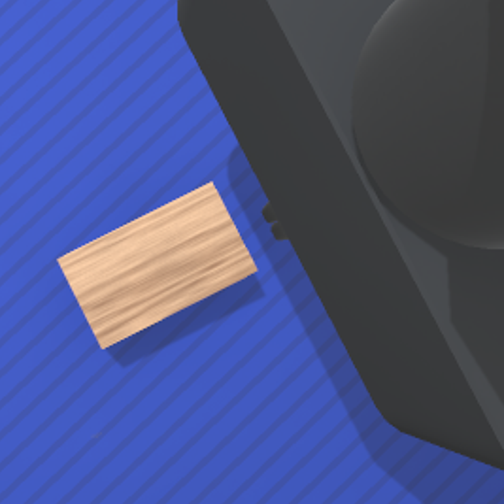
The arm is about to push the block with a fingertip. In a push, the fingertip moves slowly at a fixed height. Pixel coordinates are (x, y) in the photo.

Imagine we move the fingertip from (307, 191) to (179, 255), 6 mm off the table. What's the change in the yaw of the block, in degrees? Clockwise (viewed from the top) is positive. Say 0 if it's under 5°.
0
